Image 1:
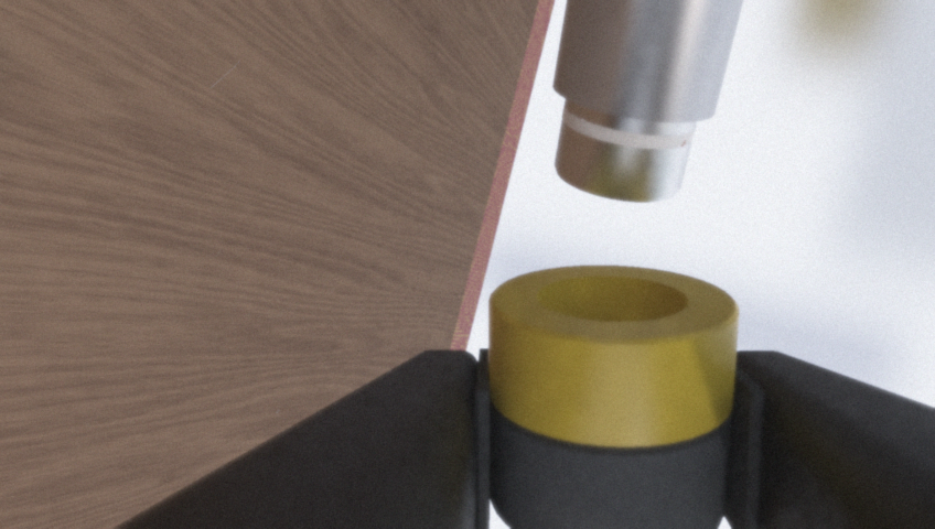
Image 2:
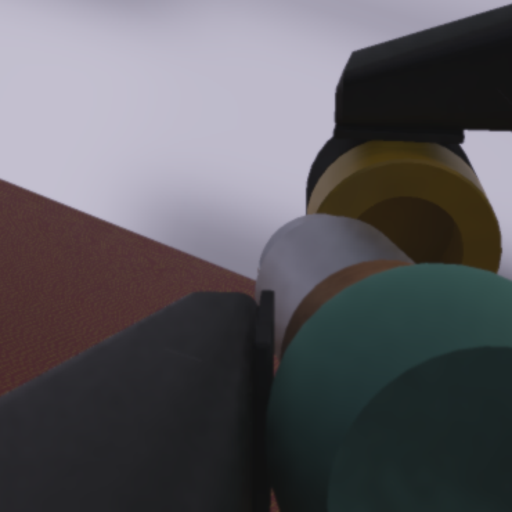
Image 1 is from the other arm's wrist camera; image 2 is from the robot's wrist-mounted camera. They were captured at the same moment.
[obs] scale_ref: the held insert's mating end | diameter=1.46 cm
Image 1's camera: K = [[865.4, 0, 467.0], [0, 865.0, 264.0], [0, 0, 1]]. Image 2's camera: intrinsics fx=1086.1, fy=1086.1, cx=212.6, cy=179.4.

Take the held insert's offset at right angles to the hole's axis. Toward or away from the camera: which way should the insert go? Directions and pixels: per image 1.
Toward the camera

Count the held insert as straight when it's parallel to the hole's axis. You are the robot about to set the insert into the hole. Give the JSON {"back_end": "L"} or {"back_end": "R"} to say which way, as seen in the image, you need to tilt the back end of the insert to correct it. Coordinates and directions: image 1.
{"back_end": "L"}

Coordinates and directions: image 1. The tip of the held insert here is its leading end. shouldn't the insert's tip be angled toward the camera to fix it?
yes
